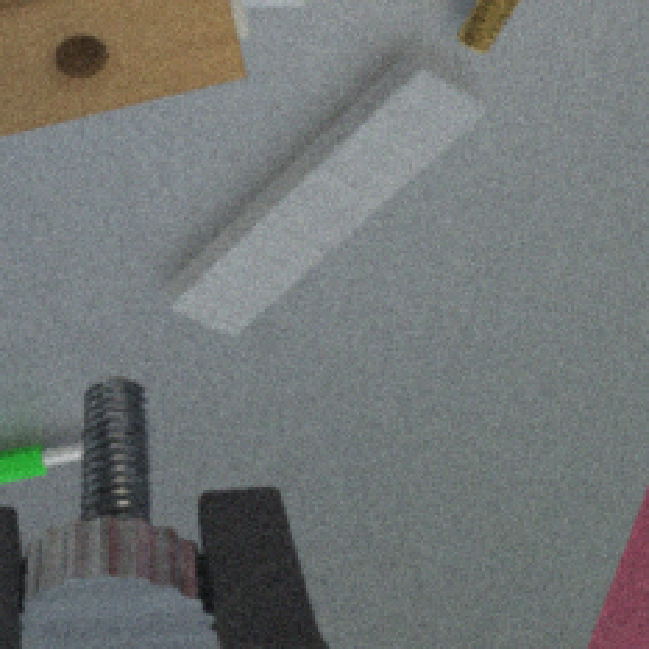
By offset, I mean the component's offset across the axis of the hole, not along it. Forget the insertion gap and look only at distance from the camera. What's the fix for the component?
Move it toward the camera.
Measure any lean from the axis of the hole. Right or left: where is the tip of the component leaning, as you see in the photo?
right
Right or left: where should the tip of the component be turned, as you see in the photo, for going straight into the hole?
left
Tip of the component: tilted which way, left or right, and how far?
6° to the right
